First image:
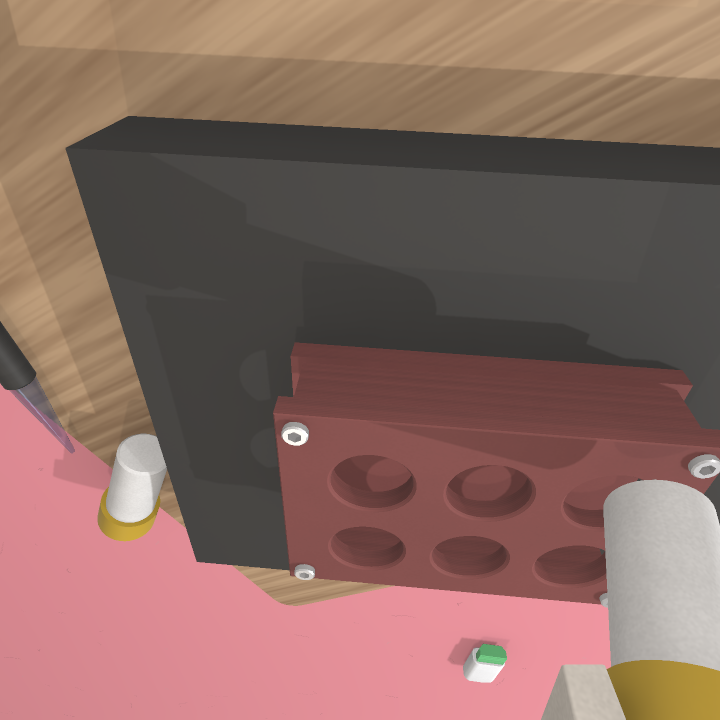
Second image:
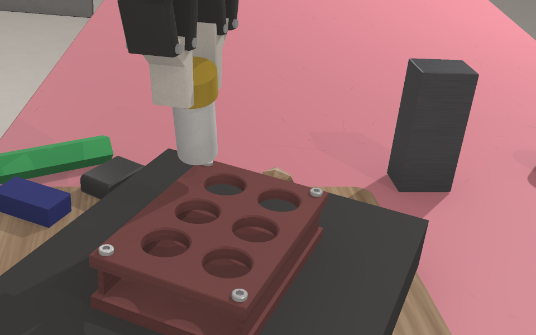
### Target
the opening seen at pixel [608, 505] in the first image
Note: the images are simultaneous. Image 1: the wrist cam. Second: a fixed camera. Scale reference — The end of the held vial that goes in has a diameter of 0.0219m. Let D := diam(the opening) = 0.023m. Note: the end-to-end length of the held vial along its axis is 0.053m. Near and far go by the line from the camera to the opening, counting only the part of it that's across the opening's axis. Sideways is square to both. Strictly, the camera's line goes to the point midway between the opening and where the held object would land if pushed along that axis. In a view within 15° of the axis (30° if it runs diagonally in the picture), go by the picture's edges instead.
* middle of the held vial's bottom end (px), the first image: (656, 509)
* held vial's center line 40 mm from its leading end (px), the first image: (685, 704)
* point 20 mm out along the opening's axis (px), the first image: (635, 575)
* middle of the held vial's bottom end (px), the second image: (197, 153)
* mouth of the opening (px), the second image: (224, 183)
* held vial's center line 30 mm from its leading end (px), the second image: (193, 109)
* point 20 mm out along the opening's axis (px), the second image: (226, 151)
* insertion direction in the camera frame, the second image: [-0.09, 0.88, 0.47]
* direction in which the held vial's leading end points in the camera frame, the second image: [0.00, 0.75, 0.66]
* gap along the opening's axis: 13.7 mm
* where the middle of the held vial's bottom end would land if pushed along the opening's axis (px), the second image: (196, 175)
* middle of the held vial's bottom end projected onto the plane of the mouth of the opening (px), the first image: (635, 462)
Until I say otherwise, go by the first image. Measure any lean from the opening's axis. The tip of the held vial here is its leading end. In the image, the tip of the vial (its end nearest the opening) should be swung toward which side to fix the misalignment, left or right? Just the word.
left
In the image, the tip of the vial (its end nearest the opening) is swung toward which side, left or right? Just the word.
right
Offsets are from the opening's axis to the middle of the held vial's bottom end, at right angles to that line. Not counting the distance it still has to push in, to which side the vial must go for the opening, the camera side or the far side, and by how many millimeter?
To the far side, 14.3 mm.
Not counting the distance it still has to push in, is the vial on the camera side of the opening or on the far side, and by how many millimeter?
On the camera side, 14.3 mm.
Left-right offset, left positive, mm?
-9.8 mm
